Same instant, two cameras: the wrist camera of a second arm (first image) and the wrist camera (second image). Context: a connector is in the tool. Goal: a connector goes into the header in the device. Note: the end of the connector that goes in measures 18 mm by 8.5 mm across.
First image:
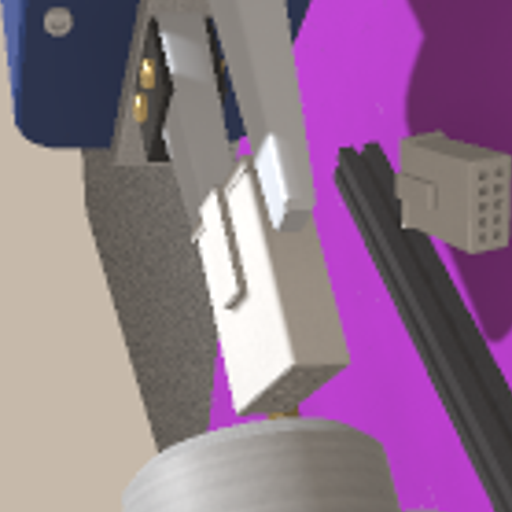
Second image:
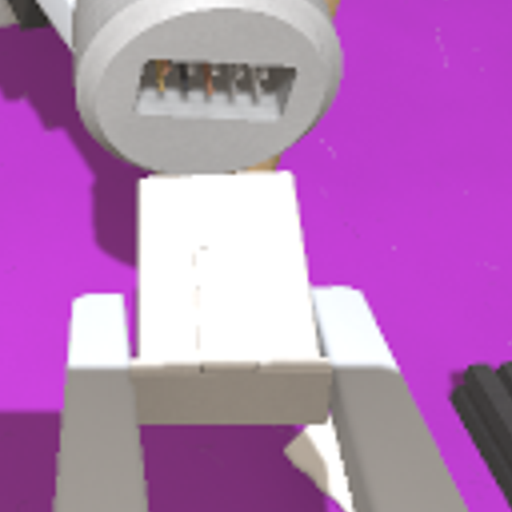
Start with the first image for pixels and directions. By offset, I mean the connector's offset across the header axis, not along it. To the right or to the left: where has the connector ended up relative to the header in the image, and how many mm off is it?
To the right, 8 mm
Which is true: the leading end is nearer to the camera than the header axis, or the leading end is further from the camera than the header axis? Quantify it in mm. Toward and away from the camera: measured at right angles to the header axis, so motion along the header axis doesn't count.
3 mm further
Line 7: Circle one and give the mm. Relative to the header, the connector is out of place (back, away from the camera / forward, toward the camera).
Back, away from the camera, 3 mm
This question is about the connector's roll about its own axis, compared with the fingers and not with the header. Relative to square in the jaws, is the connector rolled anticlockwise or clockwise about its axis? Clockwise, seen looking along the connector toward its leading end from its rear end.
anticlockwise
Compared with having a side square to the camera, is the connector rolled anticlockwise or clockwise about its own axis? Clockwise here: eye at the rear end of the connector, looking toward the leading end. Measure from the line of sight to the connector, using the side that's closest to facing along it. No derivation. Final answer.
anticlockwise
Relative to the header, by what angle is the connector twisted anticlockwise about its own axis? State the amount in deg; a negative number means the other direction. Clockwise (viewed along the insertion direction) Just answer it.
12
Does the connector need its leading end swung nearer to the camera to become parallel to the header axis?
yes
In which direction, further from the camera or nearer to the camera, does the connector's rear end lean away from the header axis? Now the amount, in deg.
5 degrees nearer
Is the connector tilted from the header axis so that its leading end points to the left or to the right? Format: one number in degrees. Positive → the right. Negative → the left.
0
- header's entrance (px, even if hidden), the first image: [237, 464]
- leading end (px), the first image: [290, 391]
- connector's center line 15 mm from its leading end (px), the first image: [266, 287]
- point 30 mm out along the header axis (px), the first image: [195, 259]
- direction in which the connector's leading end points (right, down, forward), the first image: [0.16, 0.94, -0.29]
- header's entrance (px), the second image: [214, 91]
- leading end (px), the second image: [215, 197]
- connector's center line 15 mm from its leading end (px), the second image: [221, 292]
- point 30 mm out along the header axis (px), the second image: [251, 286]
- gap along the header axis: 9 mm
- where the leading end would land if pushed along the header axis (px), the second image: [206, 144]
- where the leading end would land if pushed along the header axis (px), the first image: [306, 458]
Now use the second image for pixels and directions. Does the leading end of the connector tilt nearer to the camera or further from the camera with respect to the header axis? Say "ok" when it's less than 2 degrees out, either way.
further
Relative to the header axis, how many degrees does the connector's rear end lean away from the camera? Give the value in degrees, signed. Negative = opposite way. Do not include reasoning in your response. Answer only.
-3
